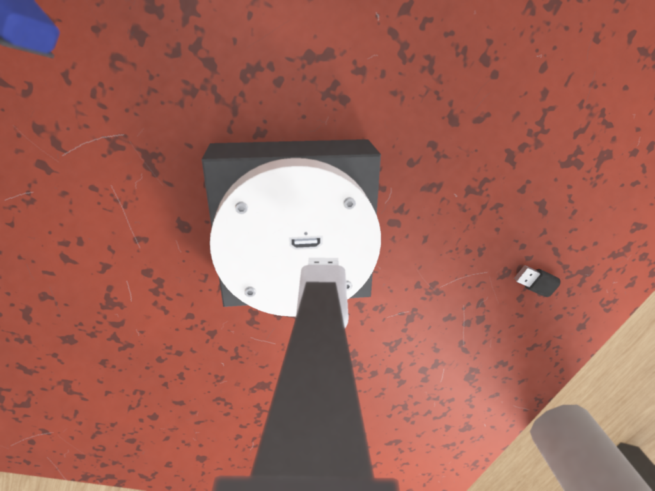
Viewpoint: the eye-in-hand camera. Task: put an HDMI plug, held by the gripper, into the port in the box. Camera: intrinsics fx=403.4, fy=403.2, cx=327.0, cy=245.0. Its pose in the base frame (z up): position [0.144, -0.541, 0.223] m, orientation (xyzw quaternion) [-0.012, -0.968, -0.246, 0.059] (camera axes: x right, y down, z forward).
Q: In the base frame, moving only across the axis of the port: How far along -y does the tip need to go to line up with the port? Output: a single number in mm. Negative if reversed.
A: 0.7
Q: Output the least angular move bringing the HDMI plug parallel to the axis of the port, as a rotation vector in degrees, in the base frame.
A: [3, -7, 0]
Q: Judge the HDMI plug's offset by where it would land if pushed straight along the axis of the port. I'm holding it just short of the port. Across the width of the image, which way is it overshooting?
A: To the right.
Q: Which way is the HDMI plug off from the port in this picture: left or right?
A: right
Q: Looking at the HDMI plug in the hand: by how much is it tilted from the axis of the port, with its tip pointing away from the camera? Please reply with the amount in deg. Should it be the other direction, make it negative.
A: -2
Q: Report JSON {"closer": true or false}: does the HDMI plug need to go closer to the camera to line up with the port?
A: {"closer": true}
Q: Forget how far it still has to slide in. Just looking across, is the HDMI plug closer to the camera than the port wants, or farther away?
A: farther away
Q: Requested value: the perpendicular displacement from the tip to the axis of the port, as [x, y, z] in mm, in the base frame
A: [6.8, -0.7, 0.0]
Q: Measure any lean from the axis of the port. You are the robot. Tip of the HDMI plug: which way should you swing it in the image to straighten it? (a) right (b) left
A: b
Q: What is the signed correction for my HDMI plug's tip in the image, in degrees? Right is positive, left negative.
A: -8°
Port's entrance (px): (306, 242)
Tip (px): (323, 261)
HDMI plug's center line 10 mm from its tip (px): (323, 273)
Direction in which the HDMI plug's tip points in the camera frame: [0.01, -0.52, 0.85]
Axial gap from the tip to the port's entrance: 17.6 mm
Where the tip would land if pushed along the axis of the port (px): (319, 243)
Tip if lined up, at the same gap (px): (308, 260)
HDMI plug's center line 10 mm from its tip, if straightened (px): (326, 272)
